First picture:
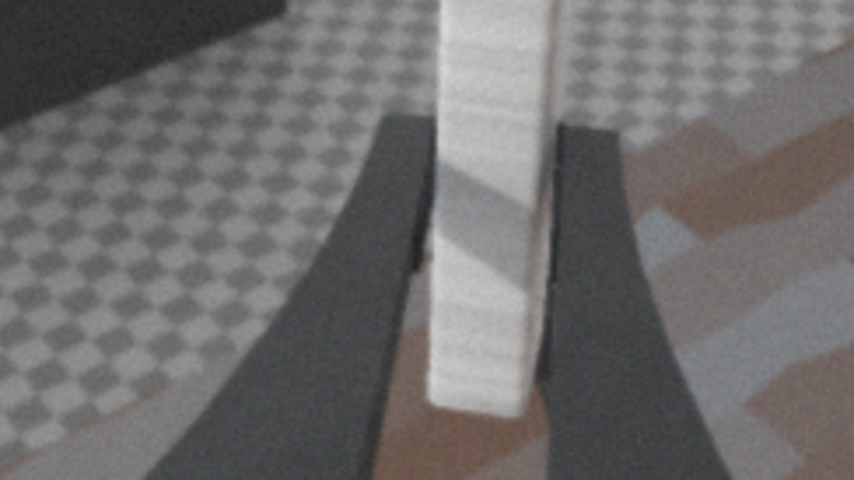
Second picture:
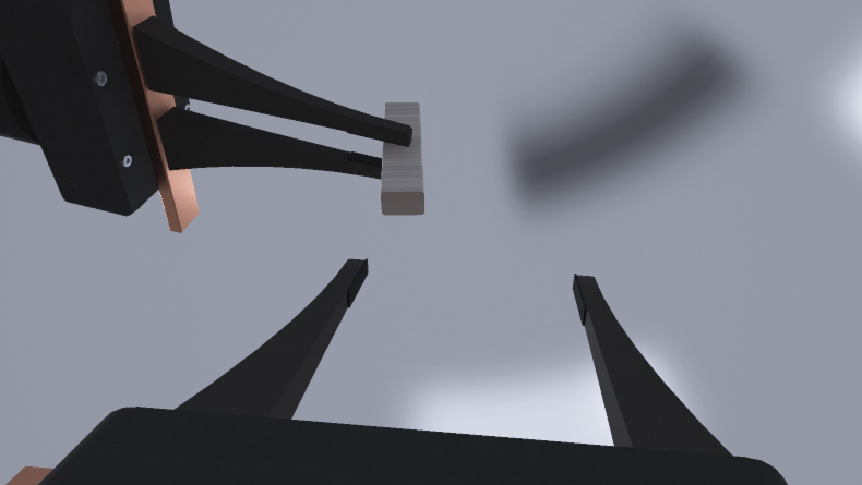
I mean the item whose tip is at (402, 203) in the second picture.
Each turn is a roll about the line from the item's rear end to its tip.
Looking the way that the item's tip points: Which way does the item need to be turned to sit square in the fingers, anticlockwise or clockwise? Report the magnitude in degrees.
6° anticlockwise
